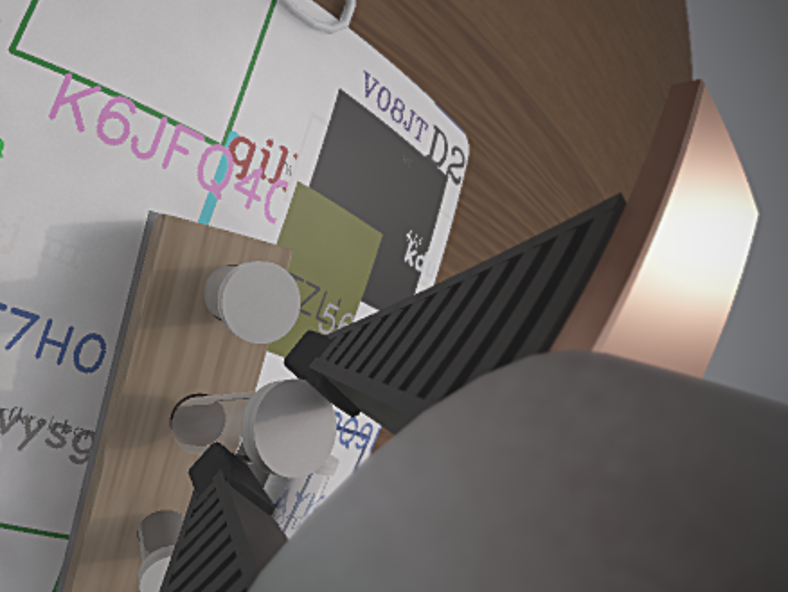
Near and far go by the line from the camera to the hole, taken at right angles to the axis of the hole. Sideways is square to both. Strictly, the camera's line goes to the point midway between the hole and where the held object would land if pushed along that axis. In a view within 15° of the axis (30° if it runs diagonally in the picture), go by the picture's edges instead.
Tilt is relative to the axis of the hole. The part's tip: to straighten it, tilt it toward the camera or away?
Toward, by 9°.
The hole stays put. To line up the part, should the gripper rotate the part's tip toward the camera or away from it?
Rotate the tip 9° toward the camera.
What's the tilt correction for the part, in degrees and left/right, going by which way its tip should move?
19° right
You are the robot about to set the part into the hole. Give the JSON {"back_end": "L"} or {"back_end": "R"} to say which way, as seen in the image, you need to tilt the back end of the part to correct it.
{"back_end": "L"}
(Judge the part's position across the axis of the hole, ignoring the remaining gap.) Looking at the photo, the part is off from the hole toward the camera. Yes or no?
Yes
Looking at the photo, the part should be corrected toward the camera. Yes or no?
No
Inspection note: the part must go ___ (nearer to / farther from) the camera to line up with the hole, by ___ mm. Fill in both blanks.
Farther from, 1.5 mm
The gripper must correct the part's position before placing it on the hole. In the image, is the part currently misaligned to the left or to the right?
To the left
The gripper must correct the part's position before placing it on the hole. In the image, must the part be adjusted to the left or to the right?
To the right
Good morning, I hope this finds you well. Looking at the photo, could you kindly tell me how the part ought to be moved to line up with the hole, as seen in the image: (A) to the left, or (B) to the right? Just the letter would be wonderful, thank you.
B
